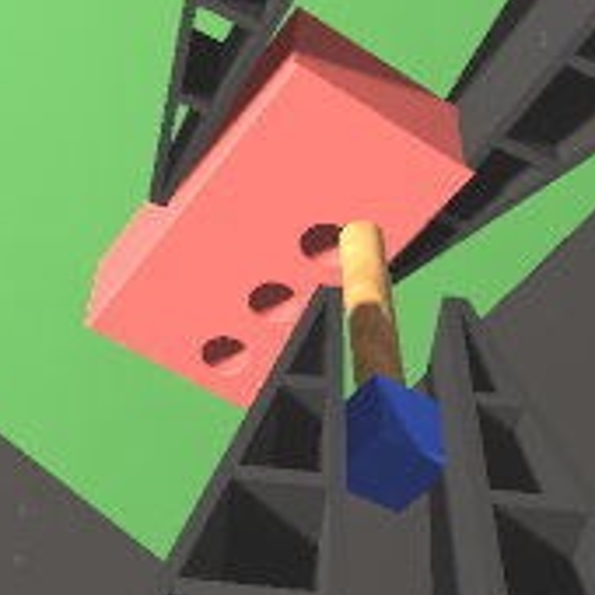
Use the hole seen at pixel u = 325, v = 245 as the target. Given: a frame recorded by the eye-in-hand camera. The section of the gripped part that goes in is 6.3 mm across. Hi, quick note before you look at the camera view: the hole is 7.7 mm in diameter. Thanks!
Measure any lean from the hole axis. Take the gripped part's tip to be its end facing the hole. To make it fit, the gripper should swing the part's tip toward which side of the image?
Right
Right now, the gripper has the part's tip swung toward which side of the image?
Left
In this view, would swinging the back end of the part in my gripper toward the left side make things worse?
No
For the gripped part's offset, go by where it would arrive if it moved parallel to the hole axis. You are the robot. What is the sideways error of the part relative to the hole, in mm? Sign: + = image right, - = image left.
+5.2 mm
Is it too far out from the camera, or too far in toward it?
Too far in toward the camera, 8.3 mm.
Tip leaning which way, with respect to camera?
Toward the camera.
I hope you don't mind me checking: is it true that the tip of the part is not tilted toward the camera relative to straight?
No
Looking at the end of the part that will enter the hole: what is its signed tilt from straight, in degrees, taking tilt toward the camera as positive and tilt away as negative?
4°
